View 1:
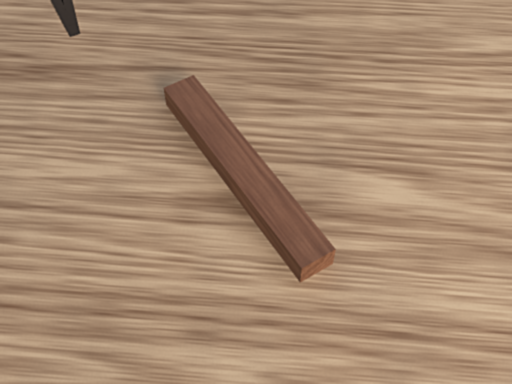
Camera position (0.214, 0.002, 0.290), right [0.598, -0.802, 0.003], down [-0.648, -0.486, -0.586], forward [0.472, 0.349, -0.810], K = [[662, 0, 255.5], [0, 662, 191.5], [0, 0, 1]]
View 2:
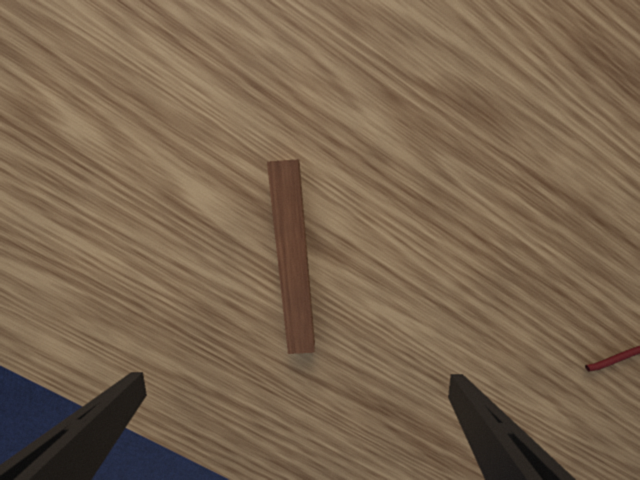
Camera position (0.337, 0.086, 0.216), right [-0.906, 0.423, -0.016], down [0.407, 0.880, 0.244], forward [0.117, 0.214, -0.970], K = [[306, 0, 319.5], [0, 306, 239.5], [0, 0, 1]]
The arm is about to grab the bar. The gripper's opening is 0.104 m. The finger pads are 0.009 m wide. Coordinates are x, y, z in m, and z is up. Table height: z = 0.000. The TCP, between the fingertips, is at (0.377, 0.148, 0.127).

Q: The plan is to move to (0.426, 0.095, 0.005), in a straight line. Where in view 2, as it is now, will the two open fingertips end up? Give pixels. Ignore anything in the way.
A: (144, 230) and (290, 230)

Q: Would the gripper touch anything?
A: Yes

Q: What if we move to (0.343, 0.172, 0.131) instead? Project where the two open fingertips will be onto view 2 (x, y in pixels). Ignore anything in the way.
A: (262, 411) and (575, 413)

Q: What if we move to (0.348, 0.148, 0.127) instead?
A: (217, 353) and (533, 354)

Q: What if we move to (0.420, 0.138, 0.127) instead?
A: (27, 405) and (321, 408)

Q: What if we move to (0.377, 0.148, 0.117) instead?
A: (160, 365) and (438, 366)
